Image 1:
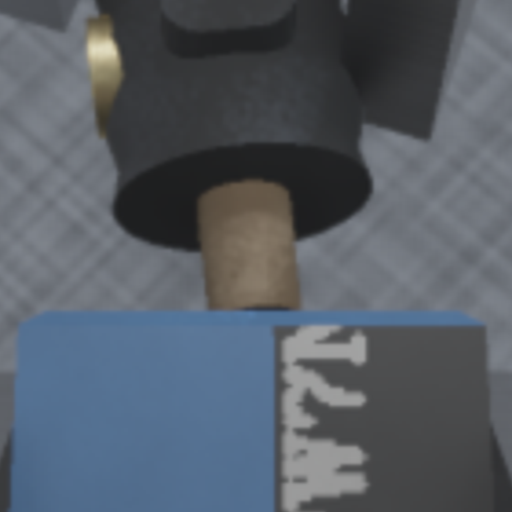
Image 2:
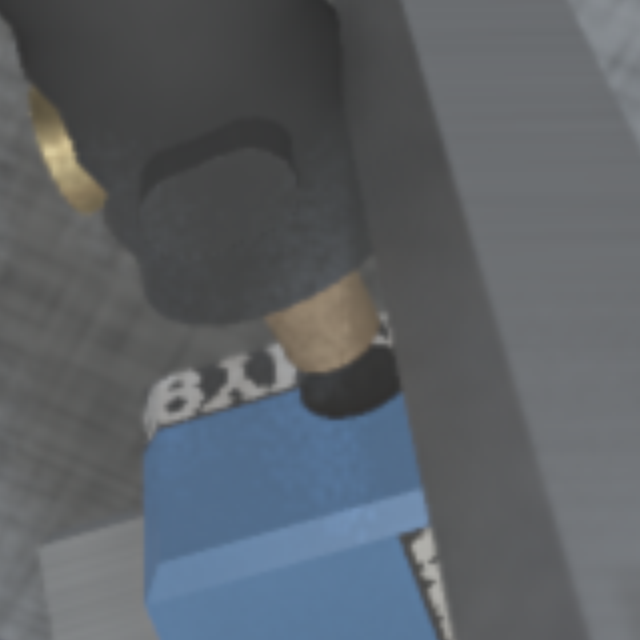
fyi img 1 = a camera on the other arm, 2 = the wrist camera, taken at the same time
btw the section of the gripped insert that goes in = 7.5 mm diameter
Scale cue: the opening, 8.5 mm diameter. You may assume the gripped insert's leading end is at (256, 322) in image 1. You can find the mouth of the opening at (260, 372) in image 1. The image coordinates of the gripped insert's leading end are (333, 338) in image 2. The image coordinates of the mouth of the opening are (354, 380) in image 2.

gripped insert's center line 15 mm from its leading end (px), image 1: (237, 148)
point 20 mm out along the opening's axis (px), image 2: (268, 152)
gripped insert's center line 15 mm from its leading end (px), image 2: (248, 173)
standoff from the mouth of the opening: 4.1 mm
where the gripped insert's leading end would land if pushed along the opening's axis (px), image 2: (350, 383)
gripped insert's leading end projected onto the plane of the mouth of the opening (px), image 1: (256, 371)

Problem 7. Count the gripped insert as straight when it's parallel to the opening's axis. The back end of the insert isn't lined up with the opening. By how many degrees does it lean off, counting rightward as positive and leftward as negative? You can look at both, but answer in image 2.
-6°

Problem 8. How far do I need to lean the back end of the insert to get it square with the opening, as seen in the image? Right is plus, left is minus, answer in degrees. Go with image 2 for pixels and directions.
6°
